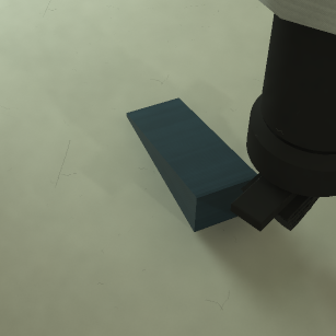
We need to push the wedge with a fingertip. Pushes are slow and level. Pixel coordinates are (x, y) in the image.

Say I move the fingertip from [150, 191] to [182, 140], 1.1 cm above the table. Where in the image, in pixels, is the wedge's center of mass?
[196, 164]

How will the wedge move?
It slides, and turns clockwise by about 25° (seen from above).
